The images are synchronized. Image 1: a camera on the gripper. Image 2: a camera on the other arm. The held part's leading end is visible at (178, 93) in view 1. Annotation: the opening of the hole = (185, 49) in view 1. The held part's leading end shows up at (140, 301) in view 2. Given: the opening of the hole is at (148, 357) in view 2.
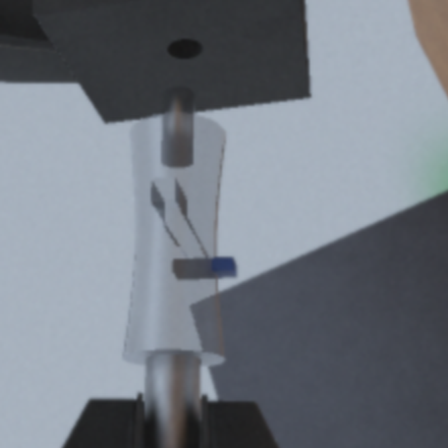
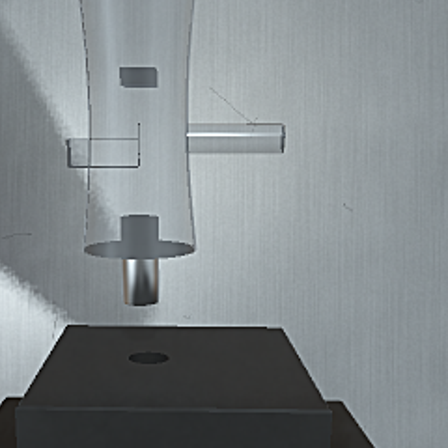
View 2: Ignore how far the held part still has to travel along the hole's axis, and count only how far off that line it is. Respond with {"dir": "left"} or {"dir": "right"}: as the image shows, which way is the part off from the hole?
{"dir": "left"}

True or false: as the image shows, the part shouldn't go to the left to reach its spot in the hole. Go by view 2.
True

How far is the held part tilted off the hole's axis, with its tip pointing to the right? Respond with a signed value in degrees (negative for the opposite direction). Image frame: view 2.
+1

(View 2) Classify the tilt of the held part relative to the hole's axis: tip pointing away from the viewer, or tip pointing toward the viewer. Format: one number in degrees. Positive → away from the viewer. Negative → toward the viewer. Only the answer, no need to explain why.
+2
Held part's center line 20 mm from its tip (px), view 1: (175, 264)
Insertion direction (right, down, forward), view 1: [-0.02, -0.98, 0.20]
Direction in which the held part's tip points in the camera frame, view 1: [0.02, -0.98, 0.19]
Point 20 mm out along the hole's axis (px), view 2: (149, 152)
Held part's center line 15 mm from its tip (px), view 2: (138, 142)
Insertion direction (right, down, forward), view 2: [-0.01, 0.97, 0.25]
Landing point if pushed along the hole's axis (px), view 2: (140, 359)
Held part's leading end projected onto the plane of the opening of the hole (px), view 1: (177, 46)
